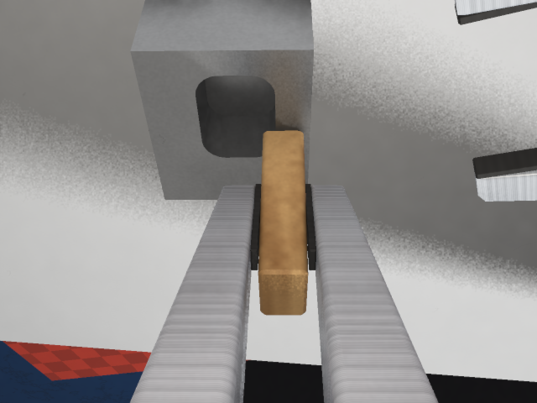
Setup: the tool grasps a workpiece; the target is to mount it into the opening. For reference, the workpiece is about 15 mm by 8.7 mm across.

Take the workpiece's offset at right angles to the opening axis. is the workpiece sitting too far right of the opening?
yes
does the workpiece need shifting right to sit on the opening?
no
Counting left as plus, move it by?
10 mm
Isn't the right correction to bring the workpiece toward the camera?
Yes
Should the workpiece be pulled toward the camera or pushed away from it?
pulled
